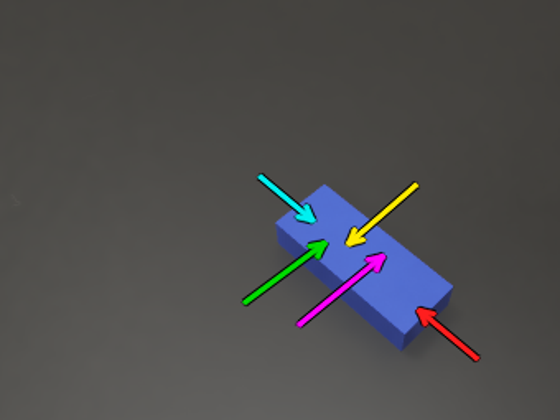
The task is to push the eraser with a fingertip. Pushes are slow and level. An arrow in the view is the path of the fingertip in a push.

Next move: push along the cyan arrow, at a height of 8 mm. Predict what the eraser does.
It slides along with almost no turn.
